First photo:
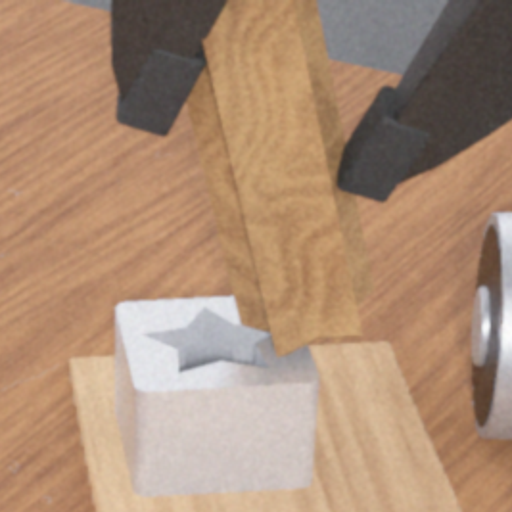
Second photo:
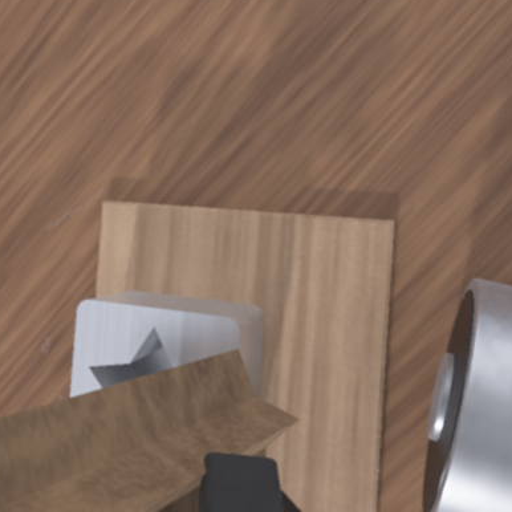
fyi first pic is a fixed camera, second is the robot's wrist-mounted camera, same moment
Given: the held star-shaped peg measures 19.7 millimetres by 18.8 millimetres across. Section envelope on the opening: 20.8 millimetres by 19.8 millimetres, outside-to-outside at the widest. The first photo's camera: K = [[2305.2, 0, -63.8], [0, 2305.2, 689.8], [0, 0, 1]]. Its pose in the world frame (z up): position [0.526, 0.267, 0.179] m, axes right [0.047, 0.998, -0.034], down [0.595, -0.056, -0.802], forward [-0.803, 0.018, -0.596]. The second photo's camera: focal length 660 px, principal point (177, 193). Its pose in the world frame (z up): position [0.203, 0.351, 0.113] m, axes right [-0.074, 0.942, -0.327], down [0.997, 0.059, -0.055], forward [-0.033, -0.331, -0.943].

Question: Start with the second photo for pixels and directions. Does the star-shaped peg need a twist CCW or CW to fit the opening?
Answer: It needs a 2° twist CCW.

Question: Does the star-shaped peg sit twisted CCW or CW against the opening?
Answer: It sits twisted 2° CW.

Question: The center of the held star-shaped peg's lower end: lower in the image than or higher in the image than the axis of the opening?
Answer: Lower

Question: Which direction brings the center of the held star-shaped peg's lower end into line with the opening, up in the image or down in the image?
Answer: Up

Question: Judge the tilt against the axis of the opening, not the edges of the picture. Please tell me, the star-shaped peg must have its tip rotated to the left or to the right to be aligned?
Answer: To the left.
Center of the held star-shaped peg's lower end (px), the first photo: (312, 324)
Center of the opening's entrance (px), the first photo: (215, 341)
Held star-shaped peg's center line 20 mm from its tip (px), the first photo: (285, 202)
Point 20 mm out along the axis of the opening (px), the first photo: (220, 213)
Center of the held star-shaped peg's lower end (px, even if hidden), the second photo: (235, 421)
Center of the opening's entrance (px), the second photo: (148, 399)
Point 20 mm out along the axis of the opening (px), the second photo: (87, 438)
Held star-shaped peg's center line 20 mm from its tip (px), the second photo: (151, 461)
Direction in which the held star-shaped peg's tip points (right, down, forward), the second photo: [0.56, 0.06, 0.83]
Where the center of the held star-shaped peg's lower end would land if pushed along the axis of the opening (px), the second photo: (239, 417)
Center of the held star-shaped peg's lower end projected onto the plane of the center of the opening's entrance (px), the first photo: (311, 337)

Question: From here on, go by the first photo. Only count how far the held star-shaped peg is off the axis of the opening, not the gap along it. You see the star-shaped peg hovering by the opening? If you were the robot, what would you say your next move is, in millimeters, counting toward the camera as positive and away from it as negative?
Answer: +2.2 mm

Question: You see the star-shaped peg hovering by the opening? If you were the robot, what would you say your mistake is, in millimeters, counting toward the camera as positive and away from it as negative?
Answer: -2.2 mm
